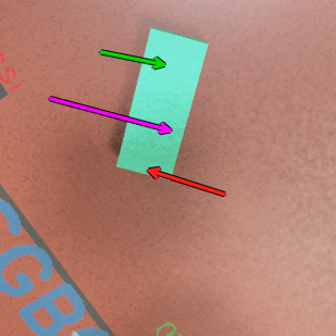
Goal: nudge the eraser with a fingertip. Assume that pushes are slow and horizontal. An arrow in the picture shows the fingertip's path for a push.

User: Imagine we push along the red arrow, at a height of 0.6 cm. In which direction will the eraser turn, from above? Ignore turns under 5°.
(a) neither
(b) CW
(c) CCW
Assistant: b
